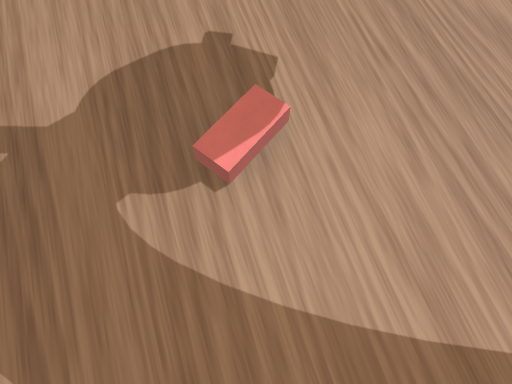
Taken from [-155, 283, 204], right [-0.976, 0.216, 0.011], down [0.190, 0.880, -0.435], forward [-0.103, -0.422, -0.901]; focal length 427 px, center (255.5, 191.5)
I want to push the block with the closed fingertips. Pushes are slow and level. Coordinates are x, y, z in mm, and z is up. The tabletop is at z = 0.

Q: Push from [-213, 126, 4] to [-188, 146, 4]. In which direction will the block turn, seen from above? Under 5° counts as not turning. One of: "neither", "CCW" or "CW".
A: neither
